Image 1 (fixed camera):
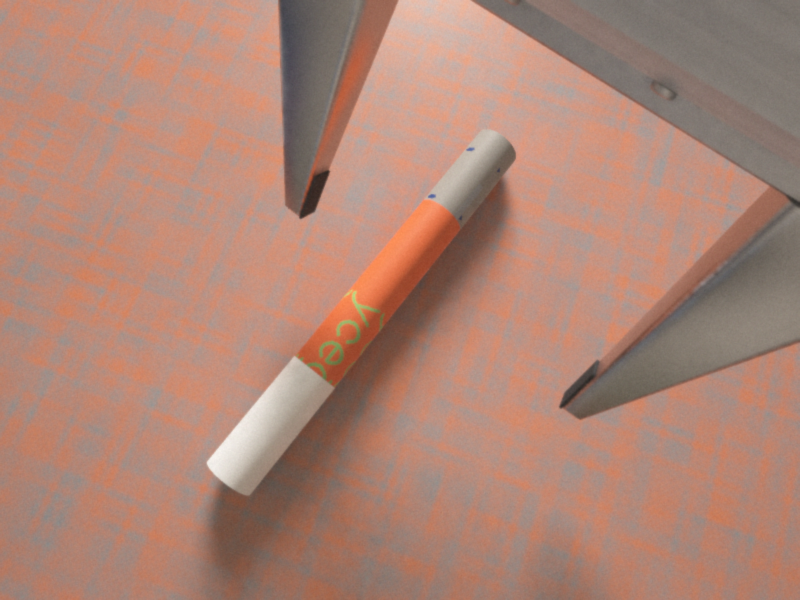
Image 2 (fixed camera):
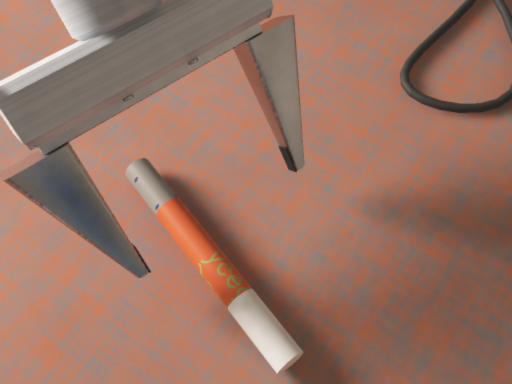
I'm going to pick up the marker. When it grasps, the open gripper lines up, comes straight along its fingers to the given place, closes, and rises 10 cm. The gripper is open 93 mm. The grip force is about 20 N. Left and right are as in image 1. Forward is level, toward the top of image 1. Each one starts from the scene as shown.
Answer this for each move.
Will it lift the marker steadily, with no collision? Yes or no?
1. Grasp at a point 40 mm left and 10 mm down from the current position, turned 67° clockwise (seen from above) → No
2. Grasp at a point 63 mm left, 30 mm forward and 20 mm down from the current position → No
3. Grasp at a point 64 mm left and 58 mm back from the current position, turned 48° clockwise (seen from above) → No
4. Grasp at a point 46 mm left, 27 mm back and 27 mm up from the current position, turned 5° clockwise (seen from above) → No
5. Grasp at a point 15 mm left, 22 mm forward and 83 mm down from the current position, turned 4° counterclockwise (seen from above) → No
